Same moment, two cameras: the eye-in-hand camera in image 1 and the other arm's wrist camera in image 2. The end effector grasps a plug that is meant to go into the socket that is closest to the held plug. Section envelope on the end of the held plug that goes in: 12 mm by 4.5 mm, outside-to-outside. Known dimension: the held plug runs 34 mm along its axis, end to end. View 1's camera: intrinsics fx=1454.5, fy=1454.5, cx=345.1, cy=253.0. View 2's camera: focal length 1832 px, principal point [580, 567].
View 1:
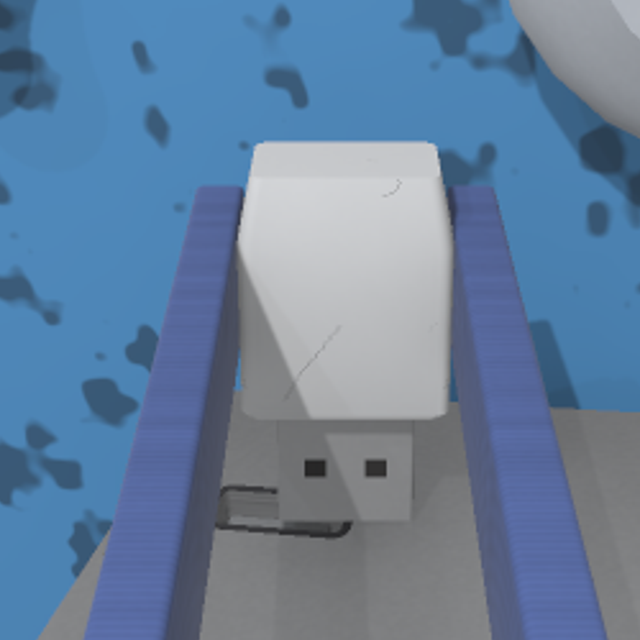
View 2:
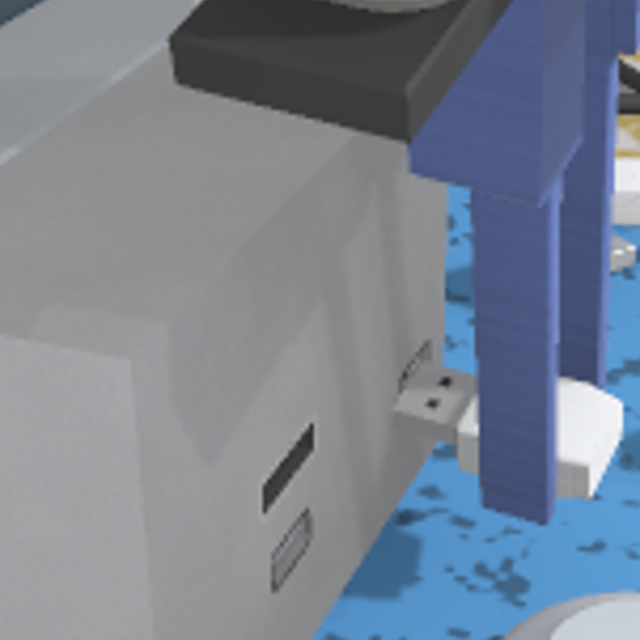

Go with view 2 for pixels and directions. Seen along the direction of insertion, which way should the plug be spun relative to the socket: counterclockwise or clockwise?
It should be spun clockwise.

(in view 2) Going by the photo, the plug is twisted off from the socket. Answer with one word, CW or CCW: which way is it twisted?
CCW

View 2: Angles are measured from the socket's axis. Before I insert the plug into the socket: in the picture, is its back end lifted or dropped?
Dropped

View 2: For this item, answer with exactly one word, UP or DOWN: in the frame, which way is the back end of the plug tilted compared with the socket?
DOWN

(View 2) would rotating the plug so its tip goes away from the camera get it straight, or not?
no

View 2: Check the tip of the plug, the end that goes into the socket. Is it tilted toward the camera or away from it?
Away from it

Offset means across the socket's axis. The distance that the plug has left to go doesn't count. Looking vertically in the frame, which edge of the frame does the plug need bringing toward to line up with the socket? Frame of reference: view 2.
The top edge

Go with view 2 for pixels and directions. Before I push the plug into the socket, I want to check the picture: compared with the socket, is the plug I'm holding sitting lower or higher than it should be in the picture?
lower

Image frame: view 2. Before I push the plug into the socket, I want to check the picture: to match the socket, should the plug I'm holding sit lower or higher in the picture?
higher

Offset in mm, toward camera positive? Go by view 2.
5.3 mm
